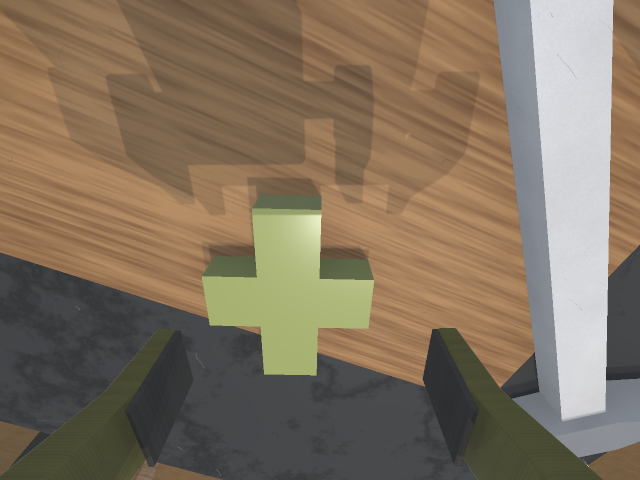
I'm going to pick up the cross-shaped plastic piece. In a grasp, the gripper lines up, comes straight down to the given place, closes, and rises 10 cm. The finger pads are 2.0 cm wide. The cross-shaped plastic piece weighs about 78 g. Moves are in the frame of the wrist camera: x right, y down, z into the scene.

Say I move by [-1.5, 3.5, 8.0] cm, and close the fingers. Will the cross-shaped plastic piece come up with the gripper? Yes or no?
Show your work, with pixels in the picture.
Open fingertips: [224, 363] and [348, 362]
Their height above the table: 1.7 cm
Way in: clear.
The fingers overlap it by 0.3 cm from their tips.
Width at the pads: 2.9 cm
Once gripped, the pads press on it head-on.
Weight: about 78 g
Center of mass: [290, 291], 4.1 cm horizontally from the middle of where it's gripped
The pads can hold that.
Answer: Yes

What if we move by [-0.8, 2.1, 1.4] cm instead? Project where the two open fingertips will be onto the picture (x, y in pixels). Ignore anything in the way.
[182, 400] and [386, 399]

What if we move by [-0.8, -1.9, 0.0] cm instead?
[159, 290] and [397, 289]

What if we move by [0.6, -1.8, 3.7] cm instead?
[242, 277] and [409, 276]
